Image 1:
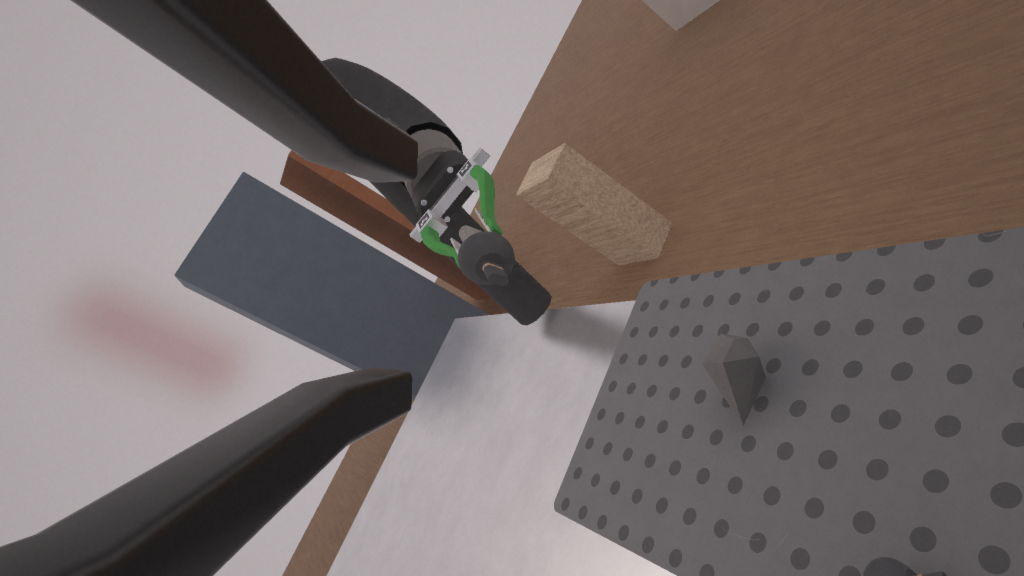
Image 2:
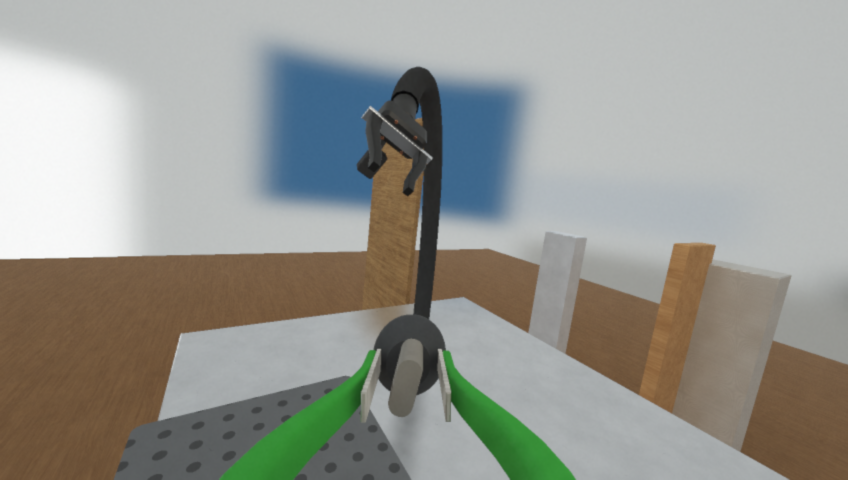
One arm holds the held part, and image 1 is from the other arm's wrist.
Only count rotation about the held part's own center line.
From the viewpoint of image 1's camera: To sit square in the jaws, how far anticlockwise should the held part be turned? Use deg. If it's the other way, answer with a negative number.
-14

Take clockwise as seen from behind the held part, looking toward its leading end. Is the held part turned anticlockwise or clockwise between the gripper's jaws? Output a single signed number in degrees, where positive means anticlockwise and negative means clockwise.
-14

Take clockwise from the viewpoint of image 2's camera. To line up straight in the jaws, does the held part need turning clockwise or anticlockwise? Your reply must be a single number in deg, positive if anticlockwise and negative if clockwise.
14
